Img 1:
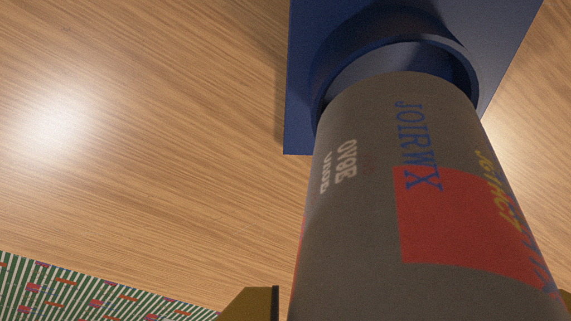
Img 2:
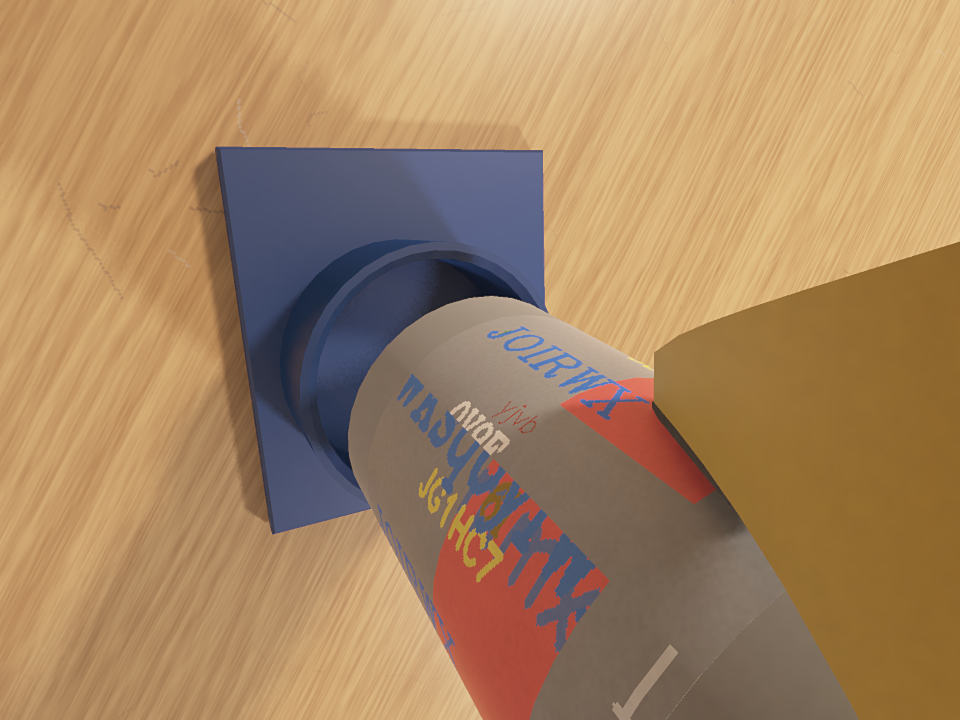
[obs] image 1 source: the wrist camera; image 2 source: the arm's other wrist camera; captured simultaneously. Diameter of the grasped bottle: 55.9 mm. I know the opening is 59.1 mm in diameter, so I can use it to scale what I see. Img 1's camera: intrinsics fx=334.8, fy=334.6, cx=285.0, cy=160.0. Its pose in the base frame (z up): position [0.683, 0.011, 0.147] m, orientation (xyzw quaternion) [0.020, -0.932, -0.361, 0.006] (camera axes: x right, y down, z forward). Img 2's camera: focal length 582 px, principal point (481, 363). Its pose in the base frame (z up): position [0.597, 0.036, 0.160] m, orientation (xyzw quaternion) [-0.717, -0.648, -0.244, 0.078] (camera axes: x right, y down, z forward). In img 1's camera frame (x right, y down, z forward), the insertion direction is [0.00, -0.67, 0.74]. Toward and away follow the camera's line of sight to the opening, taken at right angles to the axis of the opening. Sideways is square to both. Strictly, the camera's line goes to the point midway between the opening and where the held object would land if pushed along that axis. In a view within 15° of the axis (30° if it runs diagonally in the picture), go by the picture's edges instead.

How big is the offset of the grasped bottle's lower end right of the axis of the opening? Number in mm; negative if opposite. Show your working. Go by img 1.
Leading end at (392, 138), opening at (394, 116)
Gap along the axis ≈ 14.1 mm
Pushed straight in, it lands at (384, 116)
Its miss has a component of 10.0 px left
Scale that way ≈ 2.64 px/mm
Offset = 10.0 / 2.64 = 3.8 mm
Answer: -3.8
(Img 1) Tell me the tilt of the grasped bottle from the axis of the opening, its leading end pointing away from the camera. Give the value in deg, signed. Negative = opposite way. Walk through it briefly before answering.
If it were straight, the grasped bottle would be seen about 42° from end-on
It's seen about 38° from end-on
Its tail end leans 42 - 38 = 4° toward the camera, so its leading end points away from the camera
Answer: 4
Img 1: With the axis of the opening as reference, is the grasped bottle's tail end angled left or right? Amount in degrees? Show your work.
Leading end at (392, 138)
50 mm back along its center line: (406, 256)
If it were straight, that would be at (437, 259)
The difference has a component of 28.0 px left
At about 4.03 px/mm, that's 28.0 / 4.03 = 6.9 mm
Its tail end leans asin(6.9 / 50) = 8° that way, so its leading end points right
Answer: 8° left
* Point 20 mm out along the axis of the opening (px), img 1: (408, 148)
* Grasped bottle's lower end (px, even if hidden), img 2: (470, 416)
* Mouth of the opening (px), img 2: (443, 383)
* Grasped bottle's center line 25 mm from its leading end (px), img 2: (529, 474)
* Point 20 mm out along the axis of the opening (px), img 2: (480, 405)
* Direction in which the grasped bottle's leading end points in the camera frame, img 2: [-0.45, -0.36, 0.82]
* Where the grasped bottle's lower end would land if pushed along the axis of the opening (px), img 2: (445, 399)
